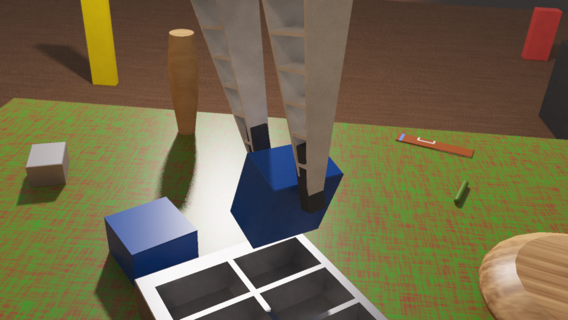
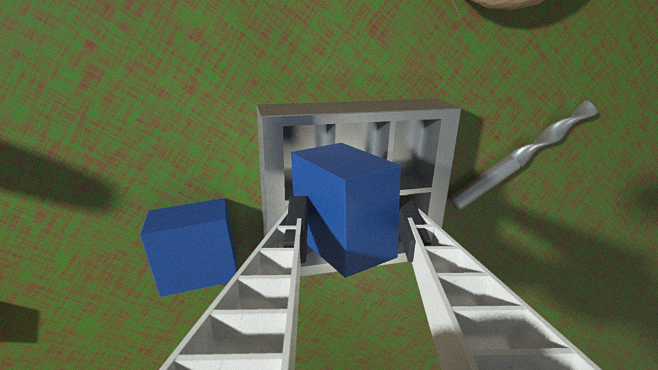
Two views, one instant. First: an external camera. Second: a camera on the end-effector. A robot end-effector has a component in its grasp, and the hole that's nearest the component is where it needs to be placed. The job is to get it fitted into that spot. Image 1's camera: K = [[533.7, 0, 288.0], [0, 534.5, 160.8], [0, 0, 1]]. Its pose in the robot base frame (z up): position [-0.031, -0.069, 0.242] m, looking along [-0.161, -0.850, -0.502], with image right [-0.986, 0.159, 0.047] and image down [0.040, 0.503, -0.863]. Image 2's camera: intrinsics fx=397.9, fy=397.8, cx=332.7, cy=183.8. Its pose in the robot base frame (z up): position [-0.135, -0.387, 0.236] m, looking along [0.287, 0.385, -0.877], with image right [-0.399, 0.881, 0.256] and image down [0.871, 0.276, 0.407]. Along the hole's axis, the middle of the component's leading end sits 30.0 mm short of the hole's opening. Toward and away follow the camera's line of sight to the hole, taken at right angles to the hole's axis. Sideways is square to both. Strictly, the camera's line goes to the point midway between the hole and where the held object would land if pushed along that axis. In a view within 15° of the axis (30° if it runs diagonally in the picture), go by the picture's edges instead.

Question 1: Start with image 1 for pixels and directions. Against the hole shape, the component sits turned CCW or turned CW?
CCW
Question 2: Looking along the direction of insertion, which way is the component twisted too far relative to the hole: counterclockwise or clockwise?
counterclockwise
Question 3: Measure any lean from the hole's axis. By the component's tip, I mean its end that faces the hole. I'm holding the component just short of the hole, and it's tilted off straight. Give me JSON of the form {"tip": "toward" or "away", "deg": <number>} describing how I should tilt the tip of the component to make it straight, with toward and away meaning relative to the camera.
{"tip": "toward", "deg": 12}
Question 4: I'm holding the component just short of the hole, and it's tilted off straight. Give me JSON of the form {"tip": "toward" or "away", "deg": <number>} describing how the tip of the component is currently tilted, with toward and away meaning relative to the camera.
{"tip": "away", "deg": 12}
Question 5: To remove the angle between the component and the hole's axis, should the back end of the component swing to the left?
Yes
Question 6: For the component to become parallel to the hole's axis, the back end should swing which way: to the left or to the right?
Left
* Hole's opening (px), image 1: x=277, y=261
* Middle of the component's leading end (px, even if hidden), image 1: x=274, y=220
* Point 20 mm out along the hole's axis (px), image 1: x=278, y=235
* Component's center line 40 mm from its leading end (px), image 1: x=292, y=172
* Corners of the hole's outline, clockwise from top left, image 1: x=232, y=259, x=295, y=236, x=321, y=263, x=256, y=289
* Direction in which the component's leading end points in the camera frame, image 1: [-0.26, 0.71, 0.65]
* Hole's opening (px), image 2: x=309, y=163
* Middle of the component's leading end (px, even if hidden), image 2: x=318, y=188
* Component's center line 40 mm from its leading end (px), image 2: x=364, y=216
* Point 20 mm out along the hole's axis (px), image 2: x=317, y=176
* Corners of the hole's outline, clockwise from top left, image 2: x=282, y=126, x=335, y=123, x=333, y=196, x=284, y=200
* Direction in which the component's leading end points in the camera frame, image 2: [-0.52, -0.29, 0.80]
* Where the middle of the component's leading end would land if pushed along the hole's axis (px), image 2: x=306, y=167
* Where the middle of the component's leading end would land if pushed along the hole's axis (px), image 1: x=272, y=260
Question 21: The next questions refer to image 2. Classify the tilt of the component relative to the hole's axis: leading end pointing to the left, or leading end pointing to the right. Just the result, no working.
Left
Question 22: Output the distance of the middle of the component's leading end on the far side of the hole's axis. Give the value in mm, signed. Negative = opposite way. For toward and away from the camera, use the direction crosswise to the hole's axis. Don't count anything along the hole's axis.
1.1
